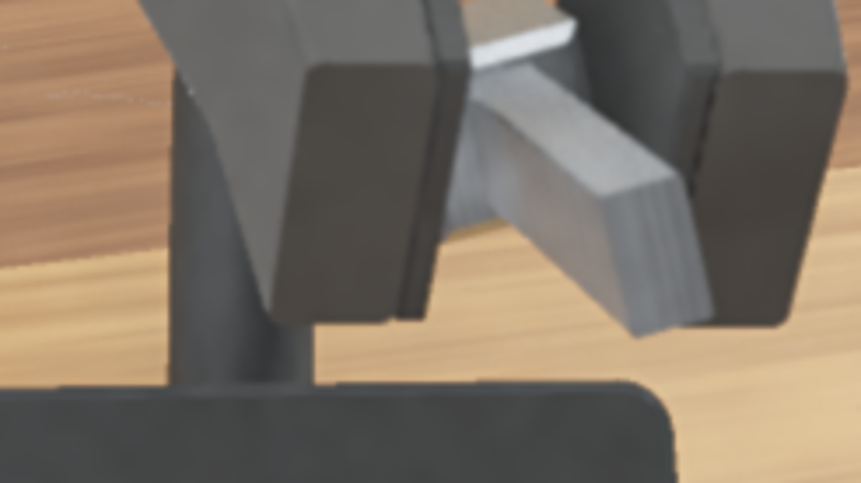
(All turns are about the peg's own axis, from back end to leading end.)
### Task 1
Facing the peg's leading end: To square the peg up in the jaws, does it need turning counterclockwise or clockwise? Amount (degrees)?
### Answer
Clockwise, 16 deg
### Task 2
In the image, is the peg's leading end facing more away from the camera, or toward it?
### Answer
Toward
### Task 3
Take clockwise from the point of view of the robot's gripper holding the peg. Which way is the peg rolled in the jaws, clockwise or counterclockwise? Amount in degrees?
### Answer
Clockwise, 16 deg
